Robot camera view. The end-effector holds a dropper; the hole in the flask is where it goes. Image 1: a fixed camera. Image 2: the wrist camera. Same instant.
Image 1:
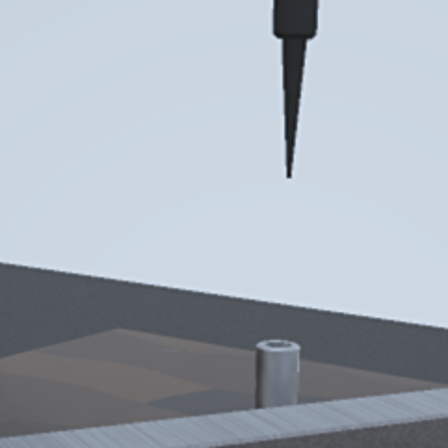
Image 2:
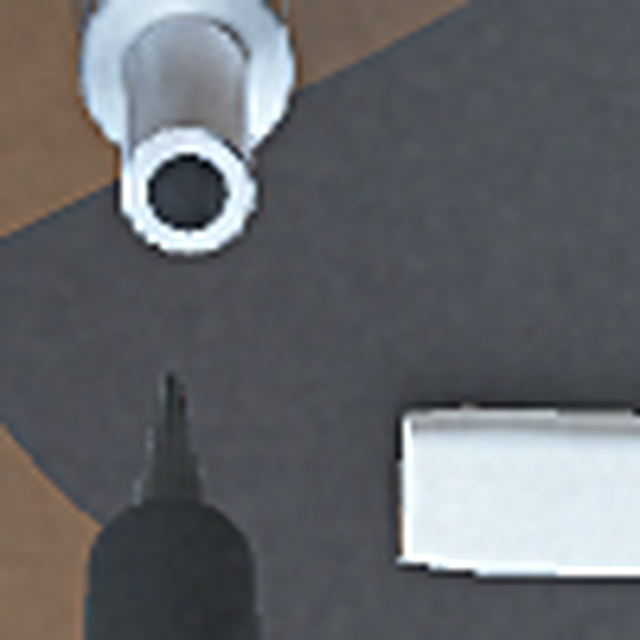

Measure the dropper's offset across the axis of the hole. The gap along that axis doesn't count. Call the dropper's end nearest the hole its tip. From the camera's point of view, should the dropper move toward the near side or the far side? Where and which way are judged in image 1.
Toward the far side.
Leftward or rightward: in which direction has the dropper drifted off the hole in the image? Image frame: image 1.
Rightward
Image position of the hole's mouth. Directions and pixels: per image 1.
[278, 344]
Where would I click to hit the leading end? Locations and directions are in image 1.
[288, 178]
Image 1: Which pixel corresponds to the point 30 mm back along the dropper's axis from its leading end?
[294, 26]
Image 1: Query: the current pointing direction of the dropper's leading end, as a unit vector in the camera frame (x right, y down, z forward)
[-0.04, 0.96, 0.29]
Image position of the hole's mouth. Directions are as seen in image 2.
[187, 193]
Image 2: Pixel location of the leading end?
[171, 381]
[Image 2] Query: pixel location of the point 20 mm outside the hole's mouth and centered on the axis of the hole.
[188, 289]
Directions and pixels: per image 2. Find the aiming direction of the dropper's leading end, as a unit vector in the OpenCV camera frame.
[-0.03, -0.30, 0.95]
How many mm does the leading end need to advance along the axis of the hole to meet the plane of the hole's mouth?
35.7 mm
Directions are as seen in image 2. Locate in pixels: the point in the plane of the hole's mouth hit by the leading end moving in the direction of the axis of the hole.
[172, 197]
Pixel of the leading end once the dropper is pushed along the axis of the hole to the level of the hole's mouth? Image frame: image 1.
[282, 345]
